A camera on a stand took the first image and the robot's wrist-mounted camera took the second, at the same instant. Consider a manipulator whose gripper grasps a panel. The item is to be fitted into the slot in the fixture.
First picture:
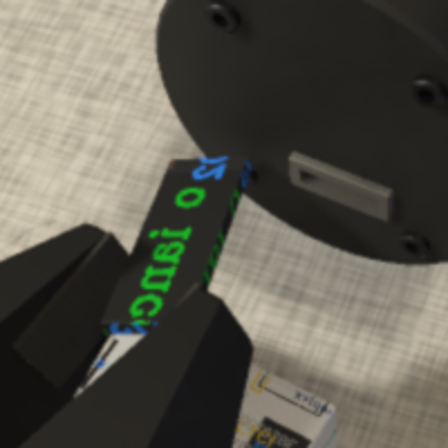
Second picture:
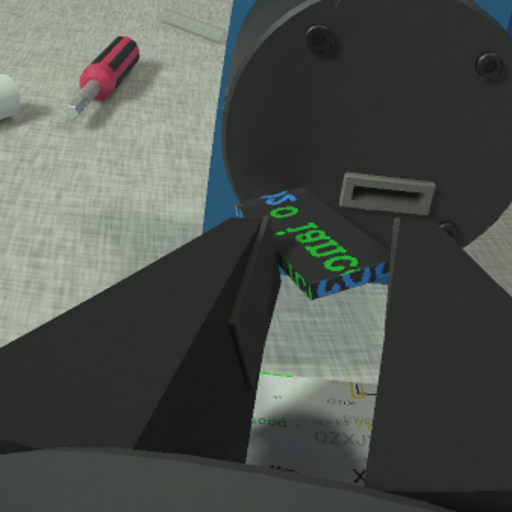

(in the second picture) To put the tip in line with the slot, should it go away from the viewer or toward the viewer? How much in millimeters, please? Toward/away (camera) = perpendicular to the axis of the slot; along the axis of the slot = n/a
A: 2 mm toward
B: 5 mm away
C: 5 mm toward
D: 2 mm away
B
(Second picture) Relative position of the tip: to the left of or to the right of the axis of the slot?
Left
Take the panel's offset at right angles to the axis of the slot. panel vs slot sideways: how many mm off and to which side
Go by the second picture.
26 mm, left
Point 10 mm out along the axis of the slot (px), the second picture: (395, 218)
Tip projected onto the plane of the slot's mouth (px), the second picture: (269, 195)
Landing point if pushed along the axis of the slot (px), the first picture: (218, 153)
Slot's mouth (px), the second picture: (388, 196)
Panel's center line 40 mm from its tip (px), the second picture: (342, 268)
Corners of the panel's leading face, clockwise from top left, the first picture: (171, 159), (248, 155), (252, 168), (175, 171)
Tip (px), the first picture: (211, 163)
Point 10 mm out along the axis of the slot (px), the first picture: (314, 230)
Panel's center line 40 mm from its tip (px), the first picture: (153, 308)
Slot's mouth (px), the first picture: (338, 190)
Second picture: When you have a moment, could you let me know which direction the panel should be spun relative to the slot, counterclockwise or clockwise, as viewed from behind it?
Clockwise
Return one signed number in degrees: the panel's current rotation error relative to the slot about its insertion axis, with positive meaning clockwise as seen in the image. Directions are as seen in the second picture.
-14.9
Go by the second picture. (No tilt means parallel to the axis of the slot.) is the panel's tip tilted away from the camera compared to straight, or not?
yes
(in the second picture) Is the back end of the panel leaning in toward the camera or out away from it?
toward
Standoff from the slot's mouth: 3 mm
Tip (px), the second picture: (270, 201)
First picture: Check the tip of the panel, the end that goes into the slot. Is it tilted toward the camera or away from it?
Away from it
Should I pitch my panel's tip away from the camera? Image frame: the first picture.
No.
